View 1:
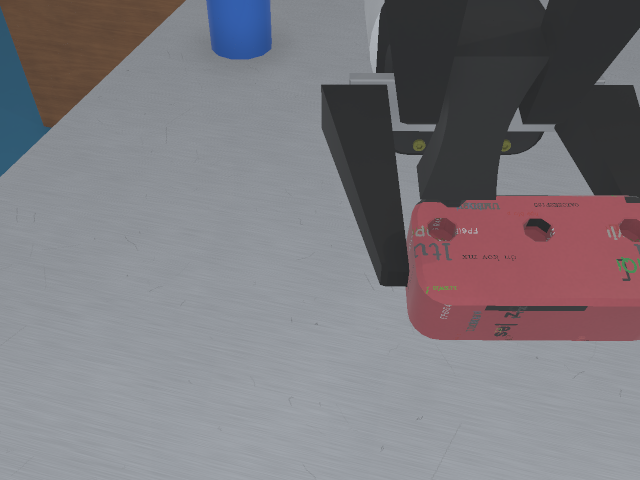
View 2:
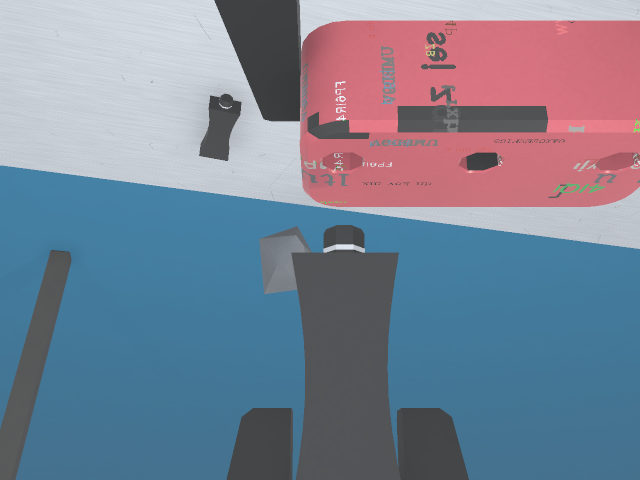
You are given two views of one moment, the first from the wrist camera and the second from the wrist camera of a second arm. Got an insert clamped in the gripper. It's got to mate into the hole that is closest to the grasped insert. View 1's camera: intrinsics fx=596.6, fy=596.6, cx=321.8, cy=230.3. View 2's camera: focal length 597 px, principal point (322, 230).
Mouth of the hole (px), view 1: (442, 228)
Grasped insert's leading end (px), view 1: (451, 197)
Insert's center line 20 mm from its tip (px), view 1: (468, 136)
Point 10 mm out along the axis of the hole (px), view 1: (449, 204)
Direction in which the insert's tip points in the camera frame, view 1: [0.01, 0.57, 0.82]
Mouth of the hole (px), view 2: (342, 162)
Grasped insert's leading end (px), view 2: (343, 231)
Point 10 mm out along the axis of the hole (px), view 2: (343, 216)
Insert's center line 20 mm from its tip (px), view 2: (345, 354)
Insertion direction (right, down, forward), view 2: [0.00, -0.93, 0.36]
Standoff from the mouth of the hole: 12.6 mm
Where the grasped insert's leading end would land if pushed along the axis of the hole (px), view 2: (342, 162)
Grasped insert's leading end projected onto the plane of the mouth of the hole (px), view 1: (442, 228)

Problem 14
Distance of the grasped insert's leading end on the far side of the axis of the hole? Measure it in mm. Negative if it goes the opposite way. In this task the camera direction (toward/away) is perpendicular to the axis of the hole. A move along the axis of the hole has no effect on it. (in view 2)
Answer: 0.0
